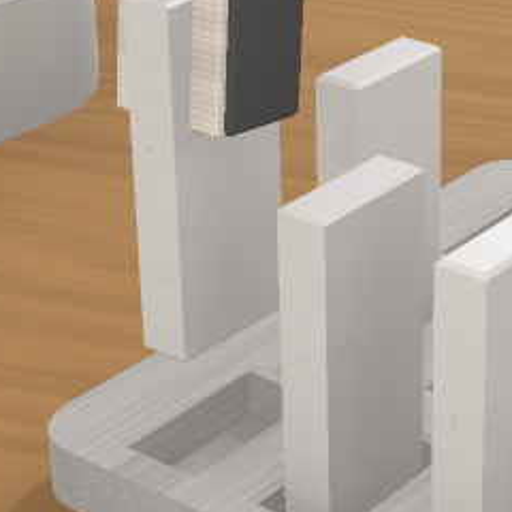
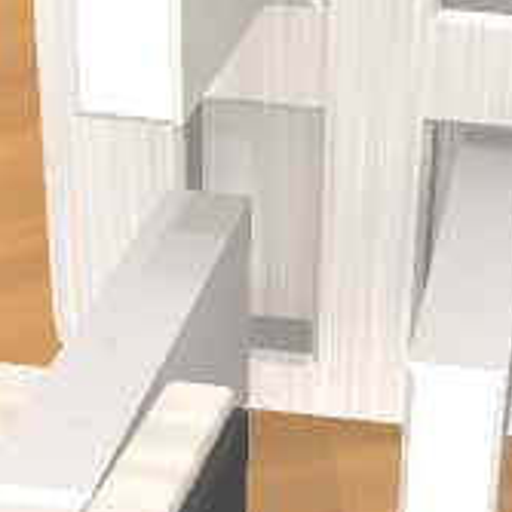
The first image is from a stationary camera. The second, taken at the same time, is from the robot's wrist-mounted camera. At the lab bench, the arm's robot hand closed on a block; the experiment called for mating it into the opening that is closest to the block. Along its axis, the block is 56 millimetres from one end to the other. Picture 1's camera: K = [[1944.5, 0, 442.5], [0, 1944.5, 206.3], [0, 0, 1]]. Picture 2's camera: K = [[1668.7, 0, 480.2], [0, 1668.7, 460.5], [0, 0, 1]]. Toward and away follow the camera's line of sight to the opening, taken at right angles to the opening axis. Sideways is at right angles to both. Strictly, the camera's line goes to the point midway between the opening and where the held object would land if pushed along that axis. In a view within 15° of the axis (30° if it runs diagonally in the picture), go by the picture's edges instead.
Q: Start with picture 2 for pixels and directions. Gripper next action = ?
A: It's lined up and straight, so guide it straight in.
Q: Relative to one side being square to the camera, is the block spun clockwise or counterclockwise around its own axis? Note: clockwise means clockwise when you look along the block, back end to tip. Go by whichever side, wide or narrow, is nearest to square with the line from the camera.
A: Counterclockwise
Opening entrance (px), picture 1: (222, 416)
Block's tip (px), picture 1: (215, 328)
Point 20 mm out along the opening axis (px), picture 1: (217, 301)
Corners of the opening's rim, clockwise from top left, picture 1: (125, 441), (248, 365), (315, 392), (194, 471)
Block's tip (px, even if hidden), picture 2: (211, 294)
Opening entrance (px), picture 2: (247, 235)
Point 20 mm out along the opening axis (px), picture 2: (207, 318)
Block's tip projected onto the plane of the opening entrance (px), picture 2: (241, 234)
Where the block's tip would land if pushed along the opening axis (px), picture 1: (219, 414)
